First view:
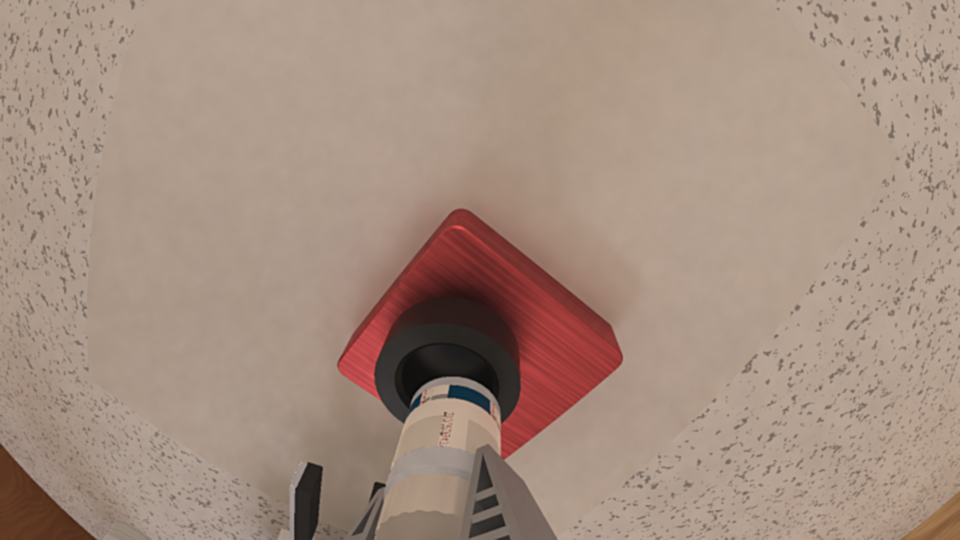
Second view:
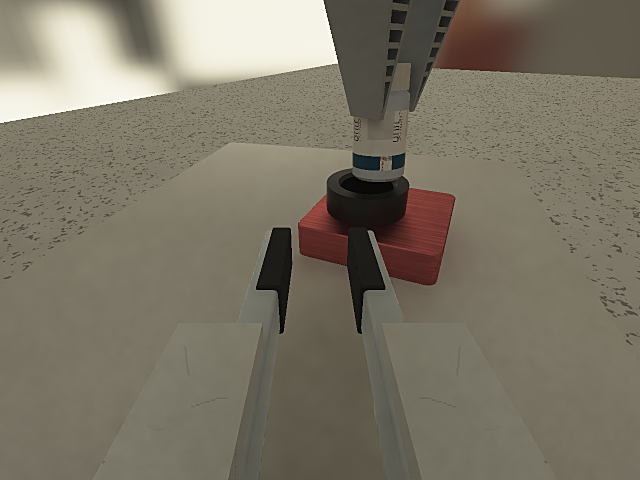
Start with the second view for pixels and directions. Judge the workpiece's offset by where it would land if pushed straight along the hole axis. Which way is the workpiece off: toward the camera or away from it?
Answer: Toward the camera, 4.0 mm.
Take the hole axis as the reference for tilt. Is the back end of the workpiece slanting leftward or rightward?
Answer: It slants leftward.
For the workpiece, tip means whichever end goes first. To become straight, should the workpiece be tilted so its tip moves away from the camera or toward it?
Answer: It should be tilted so its tip moves away from the camera.
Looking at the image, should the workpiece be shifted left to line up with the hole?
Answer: Yes
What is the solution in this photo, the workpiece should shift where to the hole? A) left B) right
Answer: A
